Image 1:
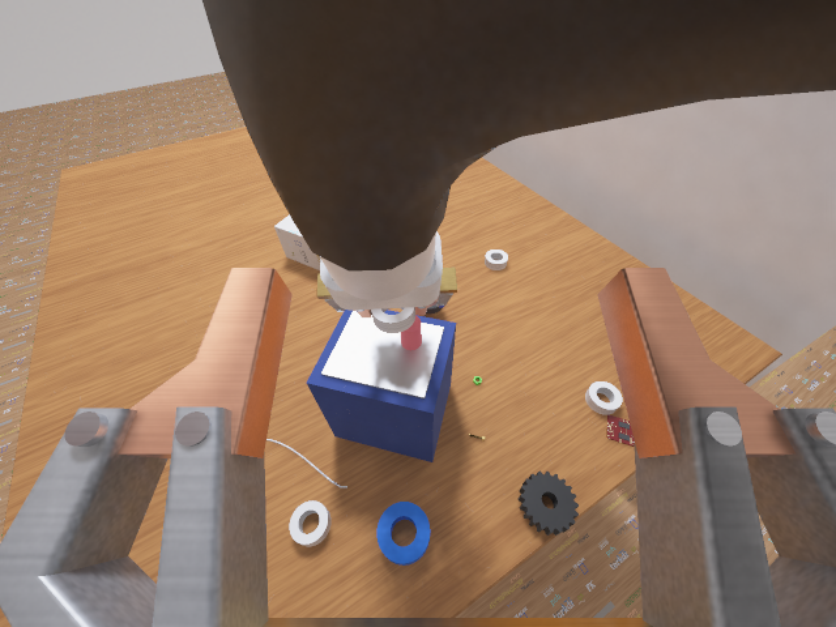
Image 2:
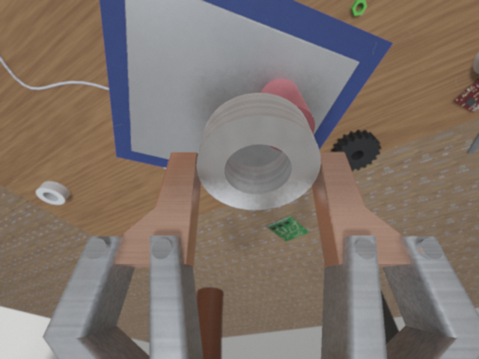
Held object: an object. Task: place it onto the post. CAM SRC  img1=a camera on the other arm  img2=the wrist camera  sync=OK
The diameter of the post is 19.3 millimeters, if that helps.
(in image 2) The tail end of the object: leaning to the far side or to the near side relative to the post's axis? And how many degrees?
0.4 degrees to the far side
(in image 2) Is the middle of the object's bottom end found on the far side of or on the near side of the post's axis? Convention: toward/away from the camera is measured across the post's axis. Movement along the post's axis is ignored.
Near side
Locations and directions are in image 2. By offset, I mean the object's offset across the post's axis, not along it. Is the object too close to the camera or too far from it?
Too close
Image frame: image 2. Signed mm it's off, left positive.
13 mm
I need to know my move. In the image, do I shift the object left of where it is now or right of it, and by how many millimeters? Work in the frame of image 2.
Right of it, 13 mm
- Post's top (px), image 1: x=410, y=323
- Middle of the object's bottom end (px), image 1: x=394, y=316
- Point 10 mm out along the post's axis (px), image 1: x=409, y=315
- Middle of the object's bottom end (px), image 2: x=255, y=144
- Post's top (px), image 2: x=289, y=130
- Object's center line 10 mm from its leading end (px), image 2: x=257, y=163
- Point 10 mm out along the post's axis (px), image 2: x=293, y=145
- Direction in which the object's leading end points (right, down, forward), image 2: [0.01, -0.69, 0.72]
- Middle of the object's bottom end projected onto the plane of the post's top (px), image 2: x=254, y=130
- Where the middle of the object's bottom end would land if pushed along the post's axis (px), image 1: x=395, y=323
